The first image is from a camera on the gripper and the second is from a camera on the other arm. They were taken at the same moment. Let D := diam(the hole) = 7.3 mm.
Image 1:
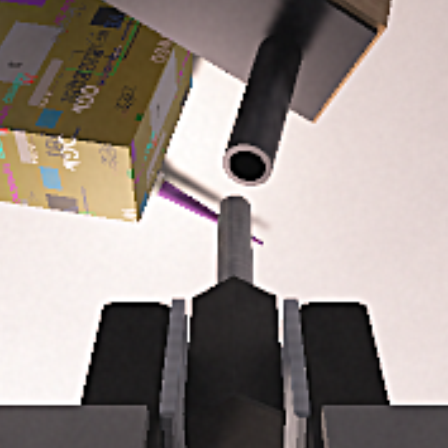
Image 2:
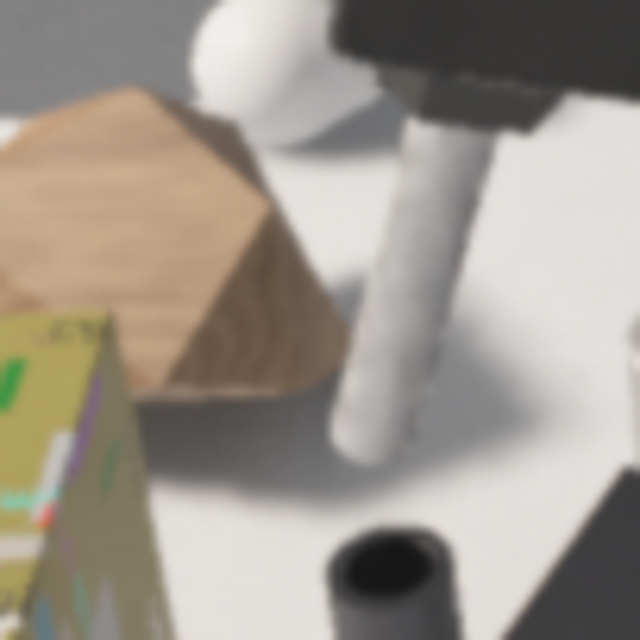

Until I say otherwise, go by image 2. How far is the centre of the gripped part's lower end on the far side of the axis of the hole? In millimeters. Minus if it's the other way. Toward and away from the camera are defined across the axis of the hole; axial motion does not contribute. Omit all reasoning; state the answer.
0.0
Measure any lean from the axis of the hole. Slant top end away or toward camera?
away
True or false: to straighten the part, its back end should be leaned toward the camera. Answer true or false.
false
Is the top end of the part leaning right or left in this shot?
Right.
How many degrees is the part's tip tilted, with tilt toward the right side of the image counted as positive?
-15°
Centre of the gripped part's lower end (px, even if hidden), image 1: [234, 207]
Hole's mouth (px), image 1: [247, 166]
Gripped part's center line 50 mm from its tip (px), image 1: [234, 360]
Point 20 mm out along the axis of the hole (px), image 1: [226, 234]
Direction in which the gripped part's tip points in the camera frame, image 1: [0.00, -0.64, 0.77]
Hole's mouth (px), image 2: [389, 566]
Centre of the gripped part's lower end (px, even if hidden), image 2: [371, 440]
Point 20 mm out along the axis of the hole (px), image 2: [361, 358]
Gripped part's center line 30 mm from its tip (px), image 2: [447, 155]
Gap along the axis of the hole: 12.3 mm
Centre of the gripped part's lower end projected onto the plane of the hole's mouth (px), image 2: [388, 566]
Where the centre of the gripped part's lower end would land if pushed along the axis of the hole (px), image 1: [247, 166]
